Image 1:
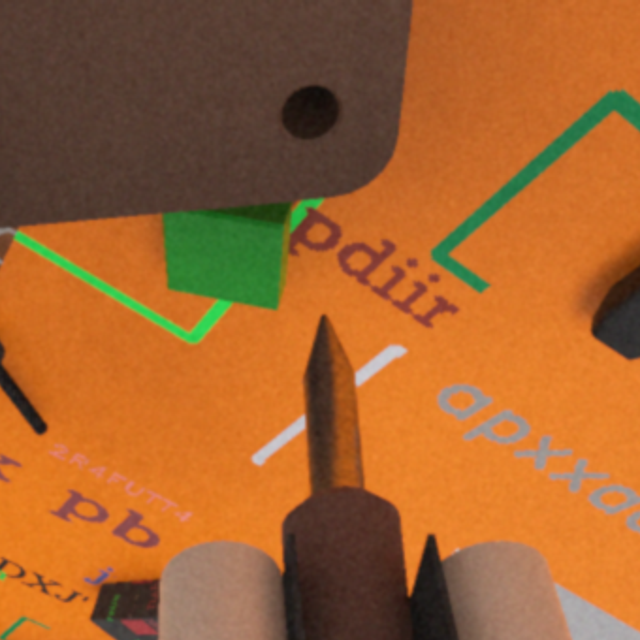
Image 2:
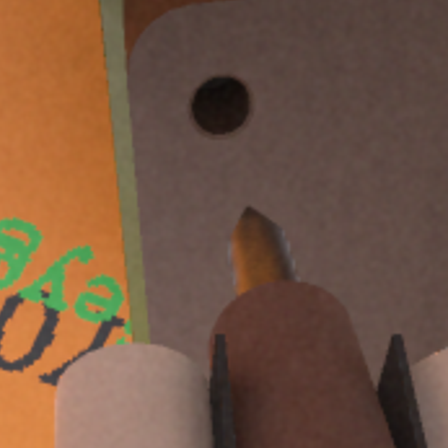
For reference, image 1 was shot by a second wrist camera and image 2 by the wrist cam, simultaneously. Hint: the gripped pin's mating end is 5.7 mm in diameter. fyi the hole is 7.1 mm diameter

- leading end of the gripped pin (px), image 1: (323, 316)
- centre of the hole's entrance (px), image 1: (310, 116)
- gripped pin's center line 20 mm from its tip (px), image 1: (335, 468)
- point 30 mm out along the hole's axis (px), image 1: (324, 305)
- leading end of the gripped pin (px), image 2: (248, 210)
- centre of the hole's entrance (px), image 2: (221, 107)
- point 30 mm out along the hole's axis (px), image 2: (246, 212)
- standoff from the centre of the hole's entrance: 31.0 mm
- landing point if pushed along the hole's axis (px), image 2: (222, 101)
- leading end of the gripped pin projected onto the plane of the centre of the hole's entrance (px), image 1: (309, 121)
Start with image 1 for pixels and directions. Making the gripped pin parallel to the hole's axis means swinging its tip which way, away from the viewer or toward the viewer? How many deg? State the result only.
0°
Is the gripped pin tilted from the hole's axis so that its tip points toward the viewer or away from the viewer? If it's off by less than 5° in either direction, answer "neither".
neither
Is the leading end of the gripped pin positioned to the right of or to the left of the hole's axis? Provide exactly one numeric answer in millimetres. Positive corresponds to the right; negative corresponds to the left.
-0.2
